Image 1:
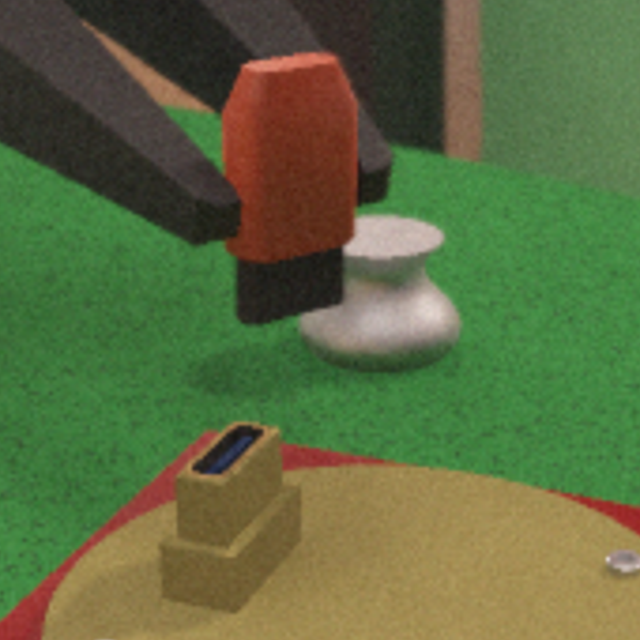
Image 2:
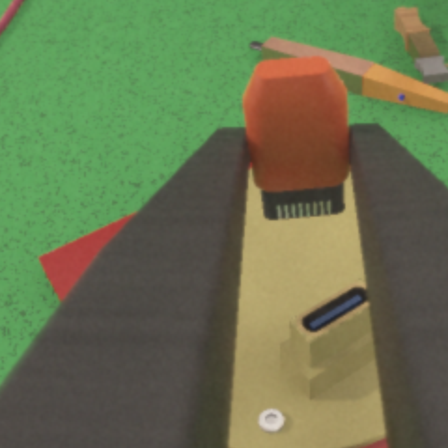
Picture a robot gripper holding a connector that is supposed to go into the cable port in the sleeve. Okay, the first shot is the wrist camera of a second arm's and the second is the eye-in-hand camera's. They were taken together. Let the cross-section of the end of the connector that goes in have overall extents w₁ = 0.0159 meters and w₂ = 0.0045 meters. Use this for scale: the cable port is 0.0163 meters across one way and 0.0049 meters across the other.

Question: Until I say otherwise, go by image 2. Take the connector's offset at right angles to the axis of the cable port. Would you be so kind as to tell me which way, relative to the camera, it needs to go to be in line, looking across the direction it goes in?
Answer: Toward the camera
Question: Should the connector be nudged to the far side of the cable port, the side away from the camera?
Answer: No
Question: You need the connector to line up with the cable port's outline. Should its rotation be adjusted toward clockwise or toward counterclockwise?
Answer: It should be adjusted toward counterclockwise.
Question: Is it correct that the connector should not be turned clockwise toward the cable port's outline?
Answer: Yes
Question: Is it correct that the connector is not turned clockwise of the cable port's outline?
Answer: No
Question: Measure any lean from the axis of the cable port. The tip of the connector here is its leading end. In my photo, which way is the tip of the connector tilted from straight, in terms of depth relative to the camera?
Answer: Toward the camera
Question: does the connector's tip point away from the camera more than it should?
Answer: no
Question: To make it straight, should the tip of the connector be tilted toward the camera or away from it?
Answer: The tip should be tilted 2° away from the camera.
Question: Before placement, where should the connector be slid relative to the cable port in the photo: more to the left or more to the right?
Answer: It should be slid more to the right.
